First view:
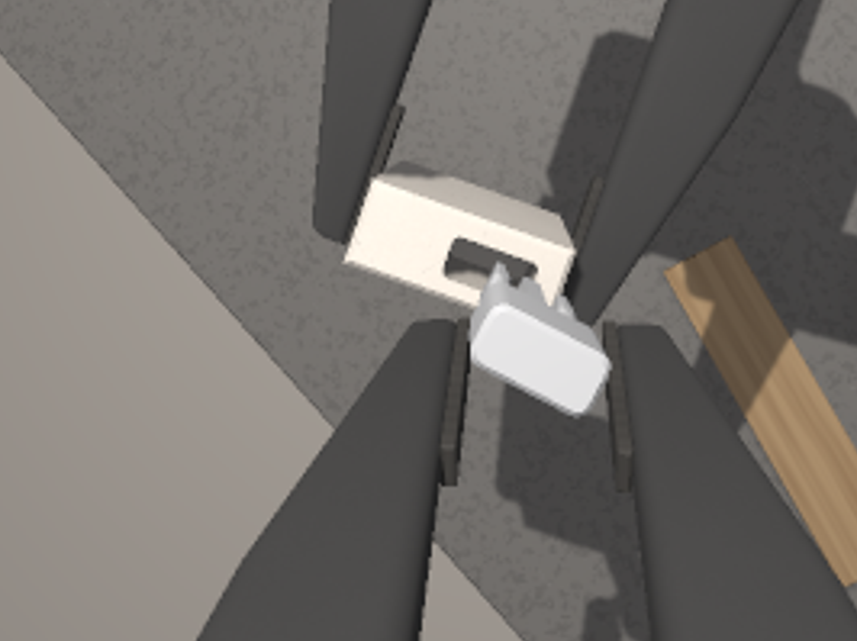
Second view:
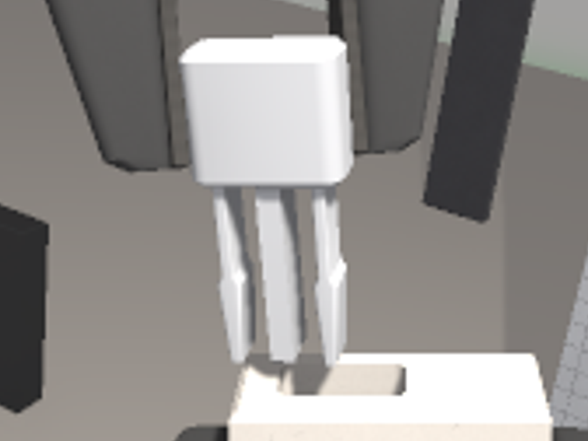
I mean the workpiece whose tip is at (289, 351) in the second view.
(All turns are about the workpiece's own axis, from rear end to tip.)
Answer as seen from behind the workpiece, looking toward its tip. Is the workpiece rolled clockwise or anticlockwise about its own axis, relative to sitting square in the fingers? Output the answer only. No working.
Clockwise
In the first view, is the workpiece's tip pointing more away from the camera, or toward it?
Away
